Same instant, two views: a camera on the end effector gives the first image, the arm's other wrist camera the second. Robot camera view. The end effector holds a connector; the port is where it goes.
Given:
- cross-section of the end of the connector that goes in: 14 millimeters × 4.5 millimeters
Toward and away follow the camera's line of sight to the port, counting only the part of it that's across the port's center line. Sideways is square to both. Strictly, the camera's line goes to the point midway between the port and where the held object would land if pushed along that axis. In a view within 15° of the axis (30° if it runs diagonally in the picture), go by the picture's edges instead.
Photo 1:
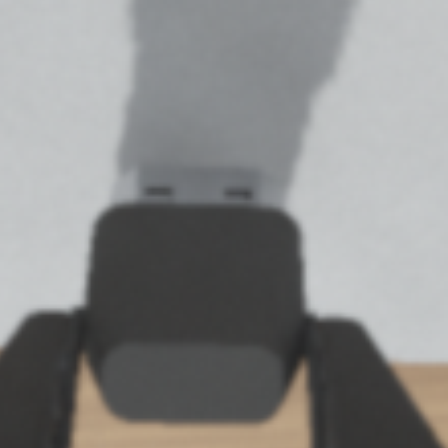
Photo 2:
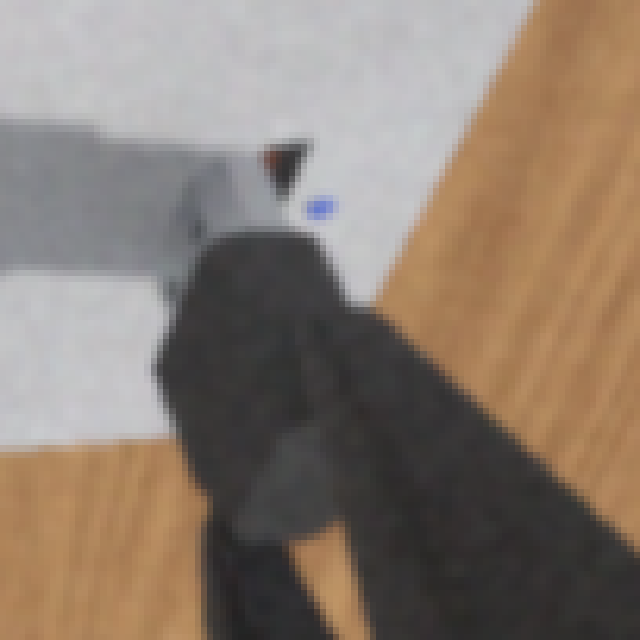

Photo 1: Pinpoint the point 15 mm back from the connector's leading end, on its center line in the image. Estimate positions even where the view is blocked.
[195, 293]

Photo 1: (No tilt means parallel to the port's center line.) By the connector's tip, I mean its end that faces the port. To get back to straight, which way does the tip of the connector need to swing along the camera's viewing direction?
Toward the camera

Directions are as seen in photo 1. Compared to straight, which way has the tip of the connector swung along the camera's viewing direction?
Away from the camera

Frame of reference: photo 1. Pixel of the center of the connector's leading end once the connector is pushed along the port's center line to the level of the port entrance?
[199, 184]

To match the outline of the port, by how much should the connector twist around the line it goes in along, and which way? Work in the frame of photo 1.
Anticlockwise, 3°.

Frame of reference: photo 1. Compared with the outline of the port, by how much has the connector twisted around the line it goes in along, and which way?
Clockwise, 3°.

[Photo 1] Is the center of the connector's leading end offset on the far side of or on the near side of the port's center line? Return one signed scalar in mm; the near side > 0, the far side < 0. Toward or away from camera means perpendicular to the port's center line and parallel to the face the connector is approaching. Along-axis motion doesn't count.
4.0

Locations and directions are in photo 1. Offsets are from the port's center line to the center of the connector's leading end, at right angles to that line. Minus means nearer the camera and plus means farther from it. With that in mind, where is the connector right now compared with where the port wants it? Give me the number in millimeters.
-4.0 mm

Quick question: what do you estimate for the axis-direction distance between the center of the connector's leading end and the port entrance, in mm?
0.7

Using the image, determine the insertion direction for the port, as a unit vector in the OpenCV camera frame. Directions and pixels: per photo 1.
[0.07, -0.57, 0.82]

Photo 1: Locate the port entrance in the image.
[203, 225]

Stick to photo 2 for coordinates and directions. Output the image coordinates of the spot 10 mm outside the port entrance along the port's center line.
[294, 310]

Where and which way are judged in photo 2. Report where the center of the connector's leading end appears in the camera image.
[198, 224]

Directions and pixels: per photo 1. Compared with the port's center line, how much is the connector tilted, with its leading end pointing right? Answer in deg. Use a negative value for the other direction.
-4

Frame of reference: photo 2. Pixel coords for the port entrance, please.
[250, 211]

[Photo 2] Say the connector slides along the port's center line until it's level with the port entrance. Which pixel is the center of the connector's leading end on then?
[195, 218]

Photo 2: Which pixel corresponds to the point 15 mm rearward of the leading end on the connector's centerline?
[256, 365]

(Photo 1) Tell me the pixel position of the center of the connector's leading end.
[198, 189]

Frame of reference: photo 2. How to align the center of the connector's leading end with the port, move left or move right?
right

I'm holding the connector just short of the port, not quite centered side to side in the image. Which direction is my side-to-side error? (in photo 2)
Leftward.

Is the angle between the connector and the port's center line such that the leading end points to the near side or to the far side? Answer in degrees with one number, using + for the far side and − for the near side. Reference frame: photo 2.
6

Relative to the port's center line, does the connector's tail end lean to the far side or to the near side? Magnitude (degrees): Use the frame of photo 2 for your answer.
6° to the near side
